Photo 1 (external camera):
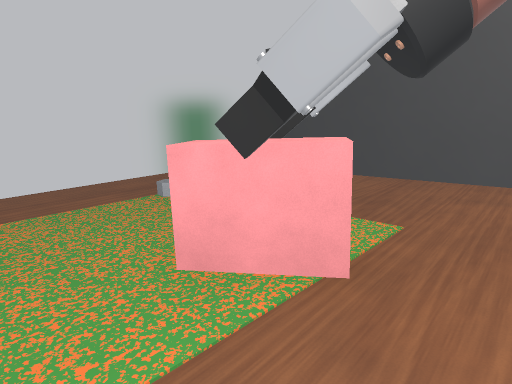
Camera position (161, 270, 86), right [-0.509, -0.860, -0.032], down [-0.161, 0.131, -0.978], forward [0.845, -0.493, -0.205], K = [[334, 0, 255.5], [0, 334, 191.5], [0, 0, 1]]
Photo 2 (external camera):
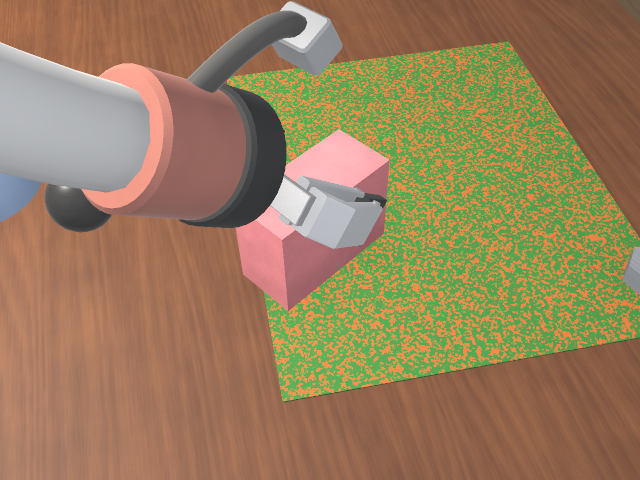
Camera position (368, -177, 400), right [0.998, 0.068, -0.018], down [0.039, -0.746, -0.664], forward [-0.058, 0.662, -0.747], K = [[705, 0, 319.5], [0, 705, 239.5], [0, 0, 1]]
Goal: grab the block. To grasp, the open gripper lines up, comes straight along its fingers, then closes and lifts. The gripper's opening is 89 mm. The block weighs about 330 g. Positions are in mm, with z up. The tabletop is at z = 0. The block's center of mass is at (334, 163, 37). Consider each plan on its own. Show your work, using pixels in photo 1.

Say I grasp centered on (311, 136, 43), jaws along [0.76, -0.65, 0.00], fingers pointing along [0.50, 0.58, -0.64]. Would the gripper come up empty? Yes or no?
Open fingertips: (323, 211) and (321, 179)
Their height above the table: 43 mm
Way in: clear.
The fingers overlap it by 28 mm from their tips.
Width at the pads: 47 mm
Once gripped, the pads press on it head-on.
Weight: about 330 g
Center of mass: (263, 201)
The pads can hold that.
Answer: No

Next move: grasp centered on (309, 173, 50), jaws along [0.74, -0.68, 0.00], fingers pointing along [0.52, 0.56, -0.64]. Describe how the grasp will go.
Open fingertips: (256, 212) and (283, 176)
Their height above the table: 50 mm
Way in: a finger hits the block at (345, 137).
Answer: A finger hits the block on the way in.

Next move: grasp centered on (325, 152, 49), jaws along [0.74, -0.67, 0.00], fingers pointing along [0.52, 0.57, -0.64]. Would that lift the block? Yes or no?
Open fingertips: (276, 199) and (293, 171)
Their height above the table: 49 mm
Way in: clear.
The fingers overlap it by 45 mm from their tips.
Width at the pads: 48 mm
Once gripped, the pads press on it head-on.
Weight: about 330 g
Center of mass: (263, 201)
The pads can hold that.
Answer: Yes

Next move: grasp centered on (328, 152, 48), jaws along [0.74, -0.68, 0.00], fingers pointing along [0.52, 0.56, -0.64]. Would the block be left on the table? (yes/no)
Open fingertips: (271, 200) and (291, 172)
Their height above the table: 48 mm
Way in: clear.
The fingers overlap it by 47 mm from their tips.
Width at the pads: 48 mm
Once gripped, the pads press on it head-on.
Weight: about 330 g
Center of mass: (263, 201)
The pads can hold that.
Answer: no

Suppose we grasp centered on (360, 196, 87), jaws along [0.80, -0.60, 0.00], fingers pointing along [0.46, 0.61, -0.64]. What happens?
Open fingertips: (166, 123) and (210, 122)
Their height above the table: 87 mm
Way in: clear.
Between the pads: nothing. They close 5 mm to the side of it.
Answer: The fingers miss it, and close on air.

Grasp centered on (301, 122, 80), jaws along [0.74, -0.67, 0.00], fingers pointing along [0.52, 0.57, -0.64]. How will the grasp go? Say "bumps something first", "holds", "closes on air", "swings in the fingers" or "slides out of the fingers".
Open fingertips: (359, 133) and (347, 128)
Their height above the table: 80 mm
Way in: clear.
Between the pads: nothing. They close 4 mm short of it.
Answer: closes on air

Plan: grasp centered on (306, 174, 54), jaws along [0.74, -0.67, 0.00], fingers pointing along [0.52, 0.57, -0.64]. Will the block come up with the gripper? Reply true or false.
Open fingertips: (257, 205) and (284, 171)
Their height above the table: 54 mm
Way in: a finger hits the block at (346, 137).
Answer: false

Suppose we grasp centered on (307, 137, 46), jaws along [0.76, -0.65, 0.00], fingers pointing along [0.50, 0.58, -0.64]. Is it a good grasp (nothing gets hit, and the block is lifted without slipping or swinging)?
Open fingertips: (328, 208) and (324, 176)
Their height above the table: 46 mm
Way in: clear.
The fingers overlap it by 26 mm from their tips.
Width at the pads: 47 mm
Once gripped, the pads press on it head-on.
Weight: about 330 g
Center of mass: (263, 201)
The pads can hold that.
Answer: Yes
